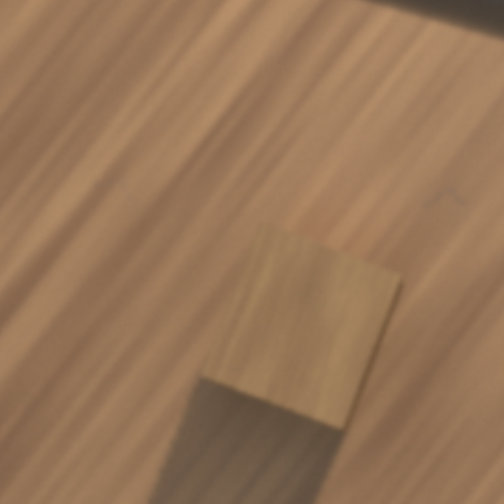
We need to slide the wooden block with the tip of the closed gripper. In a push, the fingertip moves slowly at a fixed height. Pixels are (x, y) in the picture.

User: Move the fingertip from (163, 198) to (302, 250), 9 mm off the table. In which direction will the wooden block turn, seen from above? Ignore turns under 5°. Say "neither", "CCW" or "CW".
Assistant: CW
